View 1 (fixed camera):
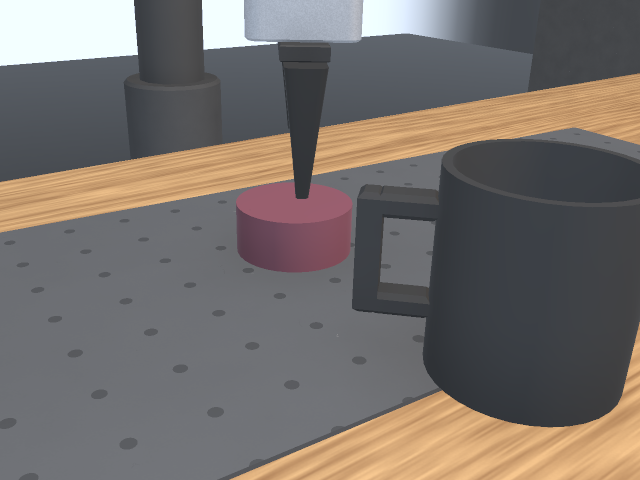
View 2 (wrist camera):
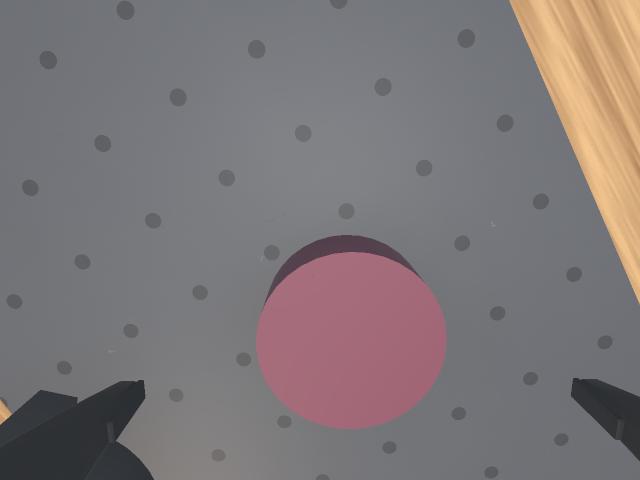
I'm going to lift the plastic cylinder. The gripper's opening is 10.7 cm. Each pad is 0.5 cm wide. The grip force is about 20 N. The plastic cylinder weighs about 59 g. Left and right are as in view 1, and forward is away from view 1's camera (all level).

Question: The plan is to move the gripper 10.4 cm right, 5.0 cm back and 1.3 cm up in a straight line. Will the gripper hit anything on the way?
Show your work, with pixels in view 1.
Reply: Path of the gripper's tip: [296, 157] to [544, 169]
Height above the table: 4.8 cm to 6.0 cm
After 5.2 cm, a finger hits the mug at [447, 154].
Answer: Yes.
